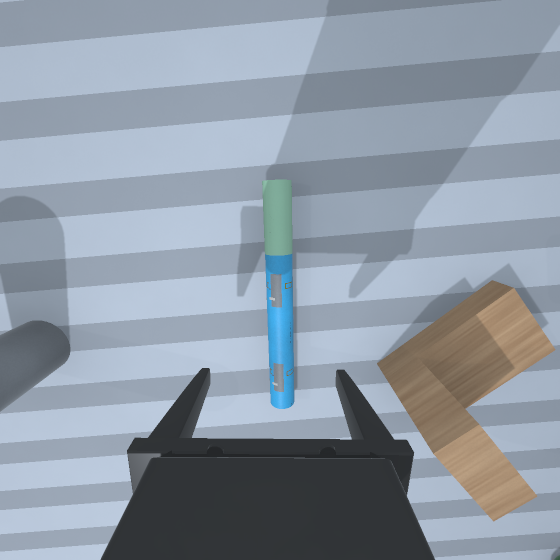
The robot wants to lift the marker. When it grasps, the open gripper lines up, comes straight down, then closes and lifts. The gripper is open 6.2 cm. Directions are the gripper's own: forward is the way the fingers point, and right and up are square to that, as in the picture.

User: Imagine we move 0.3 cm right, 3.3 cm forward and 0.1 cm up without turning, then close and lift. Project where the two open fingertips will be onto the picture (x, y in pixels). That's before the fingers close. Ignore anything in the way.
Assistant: (226, 342) and (329, 343)

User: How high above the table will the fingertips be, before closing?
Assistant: 1.6 cm

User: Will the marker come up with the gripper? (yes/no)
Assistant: no

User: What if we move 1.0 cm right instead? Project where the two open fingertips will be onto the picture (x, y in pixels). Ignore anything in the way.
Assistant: (230, 375) and (355, 377)
